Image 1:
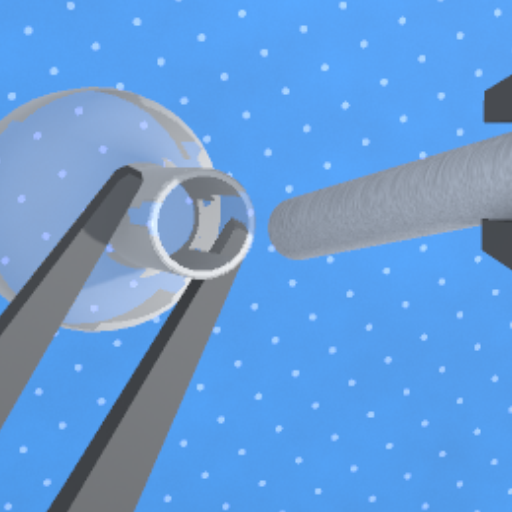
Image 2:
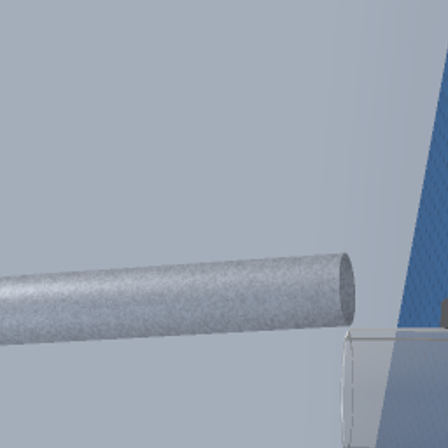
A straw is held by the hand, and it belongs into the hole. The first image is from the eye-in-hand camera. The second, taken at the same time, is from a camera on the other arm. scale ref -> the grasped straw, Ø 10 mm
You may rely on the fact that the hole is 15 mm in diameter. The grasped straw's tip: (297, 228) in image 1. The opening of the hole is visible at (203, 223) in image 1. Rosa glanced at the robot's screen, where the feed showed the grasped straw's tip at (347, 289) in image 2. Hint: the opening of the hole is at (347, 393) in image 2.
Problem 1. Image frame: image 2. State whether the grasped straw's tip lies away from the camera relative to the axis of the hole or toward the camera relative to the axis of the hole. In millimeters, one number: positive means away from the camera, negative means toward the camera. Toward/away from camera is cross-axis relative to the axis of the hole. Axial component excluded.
+6.4

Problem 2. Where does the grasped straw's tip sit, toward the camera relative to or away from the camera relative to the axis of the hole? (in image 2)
Away

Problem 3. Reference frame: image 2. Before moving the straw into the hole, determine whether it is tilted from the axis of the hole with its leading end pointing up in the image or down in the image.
Up

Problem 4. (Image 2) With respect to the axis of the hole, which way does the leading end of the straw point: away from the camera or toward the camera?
Toward
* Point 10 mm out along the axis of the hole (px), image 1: (223, 226)
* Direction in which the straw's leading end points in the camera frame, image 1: [-0.38, 0.12, 0.92]
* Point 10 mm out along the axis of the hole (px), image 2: (273, 392)
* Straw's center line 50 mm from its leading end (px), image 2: (12, 310)
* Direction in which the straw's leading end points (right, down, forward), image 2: [0.97, -0.04, -0.23]
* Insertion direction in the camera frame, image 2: [0.99, 0.02, -0.12]
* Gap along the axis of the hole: 0.8 mm
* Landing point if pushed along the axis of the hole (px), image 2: (353, 289)
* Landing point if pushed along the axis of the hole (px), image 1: (295, 228)
